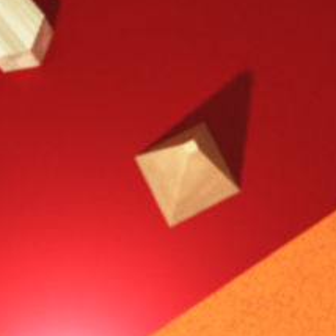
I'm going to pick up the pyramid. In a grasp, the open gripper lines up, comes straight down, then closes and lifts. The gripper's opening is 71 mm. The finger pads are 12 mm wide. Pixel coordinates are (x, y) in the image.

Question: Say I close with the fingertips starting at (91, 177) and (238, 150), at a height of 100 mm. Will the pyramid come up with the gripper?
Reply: Yes.
